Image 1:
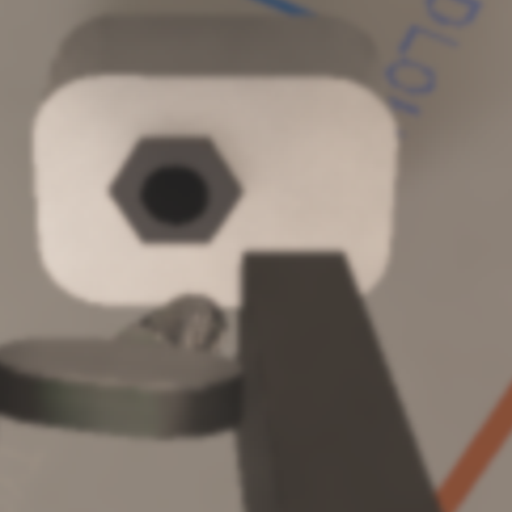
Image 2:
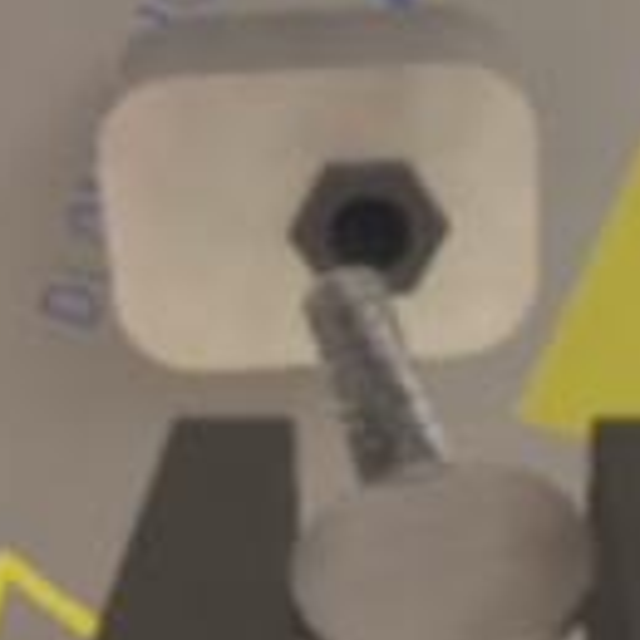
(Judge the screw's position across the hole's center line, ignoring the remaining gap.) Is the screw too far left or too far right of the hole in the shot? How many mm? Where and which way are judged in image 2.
Left, 3 mm
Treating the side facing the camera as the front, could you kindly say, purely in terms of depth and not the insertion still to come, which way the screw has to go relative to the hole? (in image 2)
Toward the back
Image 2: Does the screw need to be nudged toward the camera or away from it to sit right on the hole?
Away from it
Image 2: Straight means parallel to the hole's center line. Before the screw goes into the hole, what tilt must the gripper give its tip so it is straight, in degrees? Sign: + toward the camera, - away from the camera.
-23°
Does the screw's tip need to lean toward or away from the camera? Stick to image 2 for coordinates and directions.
It needs to lean away from the camera.
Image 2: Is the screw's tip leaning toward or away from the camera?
It's leaning toward the camera.
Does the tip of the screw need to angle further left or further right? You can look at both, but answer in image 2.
Further right
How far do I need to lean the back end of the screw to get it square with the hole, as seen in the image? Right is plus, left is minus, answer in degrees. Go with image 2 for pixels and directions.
-12°
